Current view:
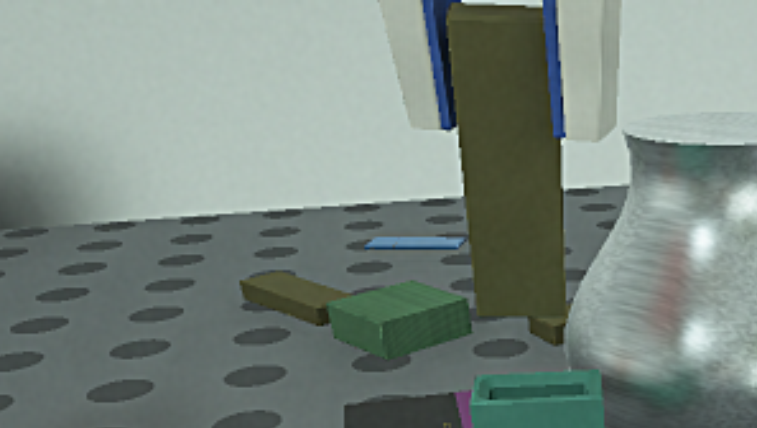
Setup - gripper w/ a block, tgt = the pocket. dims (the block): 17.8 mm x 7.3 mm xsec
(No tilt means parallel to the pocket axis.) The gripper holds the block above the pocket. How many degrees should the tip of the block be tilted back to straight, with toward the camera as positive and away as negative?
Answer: +12°

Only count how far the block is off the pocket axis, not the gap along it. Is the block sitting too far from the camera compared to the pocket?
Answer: Yes

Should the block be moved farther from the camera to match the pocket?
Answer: No

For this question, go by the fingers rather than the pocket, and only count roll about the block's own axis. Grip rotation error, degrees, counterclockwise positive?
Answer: +20°

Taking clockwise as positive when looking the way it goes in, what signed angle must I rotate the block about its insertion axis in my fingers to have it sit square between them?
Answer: 20°

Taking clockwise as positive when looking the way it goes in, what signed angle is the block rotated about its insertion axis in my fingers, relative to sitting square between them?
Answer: -20°

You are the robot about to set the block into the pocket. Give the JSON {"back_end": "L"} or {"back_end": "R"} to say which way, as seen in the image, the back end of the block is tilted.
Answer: {"back_end": "R"}

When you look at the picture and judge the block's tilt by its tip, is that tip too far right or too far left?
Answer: The tip is too far left.

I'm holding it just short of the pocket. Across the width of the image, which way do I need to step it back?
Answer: To the right.
